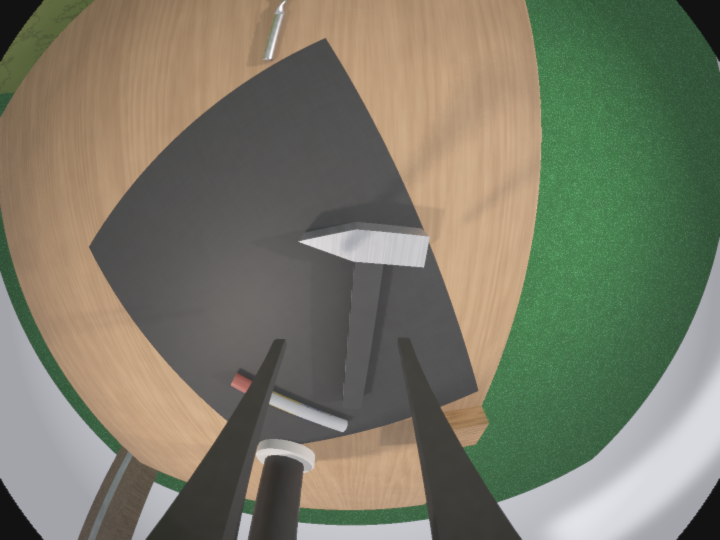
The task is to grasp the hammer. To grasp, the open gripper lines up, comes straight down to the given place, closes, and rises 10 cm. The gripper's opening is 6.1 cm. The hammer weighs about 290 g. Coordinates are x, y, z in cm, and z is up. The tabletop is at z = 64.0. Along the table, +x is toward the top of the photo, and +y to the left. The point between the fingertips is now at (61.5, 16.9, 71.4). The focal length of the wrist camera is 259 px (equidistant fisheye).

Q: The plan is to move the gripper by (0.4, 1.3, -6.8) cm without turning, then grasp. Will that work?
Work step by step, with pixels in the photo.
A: Open fingertips: (289, 281) and (368, 280)
Their height above the table: 0.6 cm
Way in: a finger hits the hammer at (368, 283).
Answer: No

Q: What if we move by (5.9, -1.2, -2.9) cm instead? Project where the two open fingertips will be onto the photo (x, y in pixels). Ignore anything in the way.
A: (306, 223) and (418, 220)

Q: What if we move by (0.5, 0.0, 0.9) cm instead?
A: (280, 345) and (401, 344)

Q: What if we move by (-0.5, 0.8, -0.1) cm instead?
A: (274, 347) and (382, 347)

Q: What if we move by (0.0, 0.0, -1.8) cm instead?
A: (292, 323) and (393, 321)
